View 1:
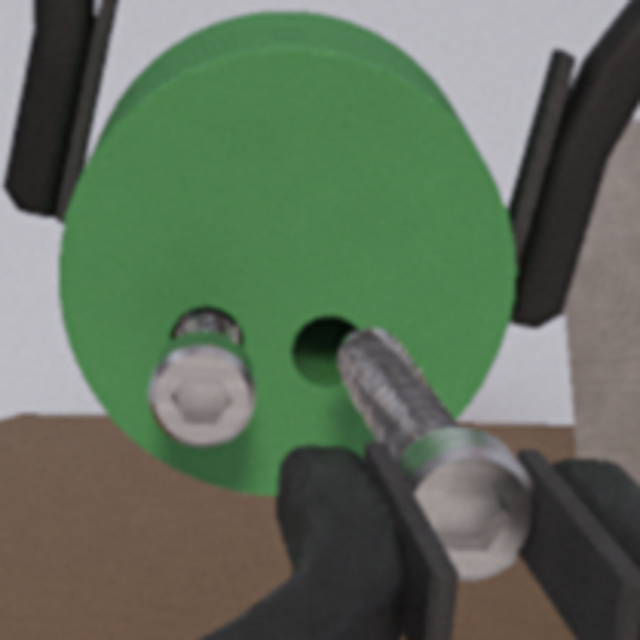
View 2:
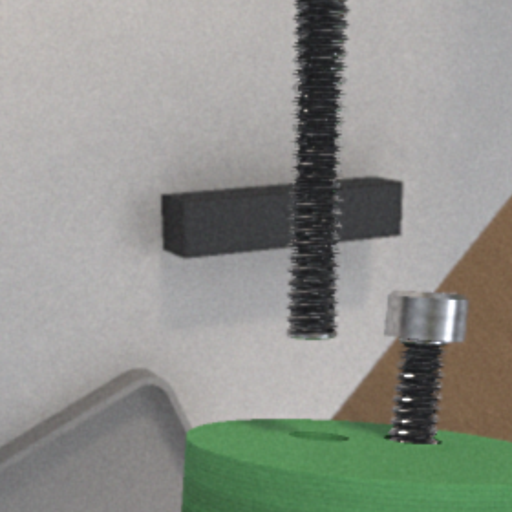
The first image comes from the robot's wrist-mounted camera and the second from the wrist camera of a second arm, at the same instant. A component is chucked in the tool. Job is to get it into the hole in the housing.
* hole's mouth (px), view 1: (328,351)
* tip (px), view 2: (311,336)
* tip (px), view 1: (369,359)
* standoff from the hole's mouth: 11.6 mm
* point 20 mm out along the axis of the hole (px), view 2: (335,260)
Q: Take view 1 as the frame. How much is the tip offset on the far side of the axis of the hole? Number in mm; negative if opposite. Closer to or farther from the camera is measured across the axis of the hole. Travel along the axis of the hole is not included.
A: -2.2
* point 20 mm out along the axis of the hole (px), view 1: (337,419)
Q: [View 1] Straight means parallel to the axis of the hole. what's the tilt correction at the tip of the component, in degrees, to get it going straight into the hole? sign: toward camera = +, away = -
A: +2.7°
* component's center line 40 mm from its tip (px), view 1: (455,493)
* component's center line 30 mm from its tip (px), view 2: (320,44)
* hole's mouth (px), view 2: (319,436)
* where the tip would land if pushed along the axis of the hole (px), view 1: (362,323)
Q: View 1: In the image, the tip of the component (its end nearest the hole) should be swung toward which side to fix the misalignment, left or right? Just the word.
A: right
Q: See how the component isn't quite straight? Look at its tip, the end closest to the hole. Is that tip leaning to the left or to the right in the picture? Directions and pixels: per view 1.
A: Left
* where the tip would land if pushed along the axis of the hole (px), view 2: (302,439)
